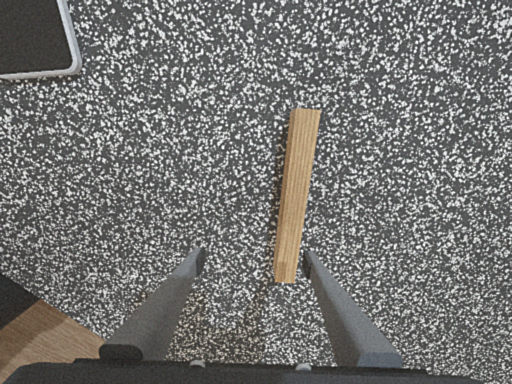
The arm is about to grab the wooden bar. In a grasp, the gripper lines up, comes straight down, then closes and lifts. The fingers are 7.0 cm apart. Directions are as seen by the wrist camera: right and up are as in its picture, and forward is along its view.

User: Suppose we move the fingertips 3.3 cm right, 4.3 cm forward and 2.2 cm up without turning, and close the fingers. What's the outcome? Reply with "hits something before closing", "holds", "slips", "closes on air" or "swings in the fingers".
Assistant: holds

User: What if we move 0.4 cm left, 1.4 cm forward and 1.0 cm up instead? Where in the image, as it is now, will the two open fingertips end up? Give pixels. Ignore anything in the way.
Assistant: (205, 236) and (293, 239)

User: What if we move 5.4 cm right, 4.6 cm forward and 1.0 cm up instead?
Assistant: (274, 229) and (348, 231)

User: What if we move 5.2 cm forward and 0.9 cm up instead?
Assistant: (218, 229) and (290, 231)

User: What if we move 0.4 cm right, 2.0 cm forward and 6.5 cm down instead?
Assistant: (216, 326) and (302, 329)

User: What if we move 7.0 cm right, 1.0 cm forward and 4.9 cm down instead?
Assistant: (299, 314) and (390, 317)

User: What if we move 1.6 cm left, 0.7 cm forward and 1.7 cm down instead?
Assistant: (186, 274) and (279, 277)

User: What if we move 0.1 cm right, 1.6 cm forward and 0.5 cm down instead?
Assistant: (211, 254) and (298, 257)
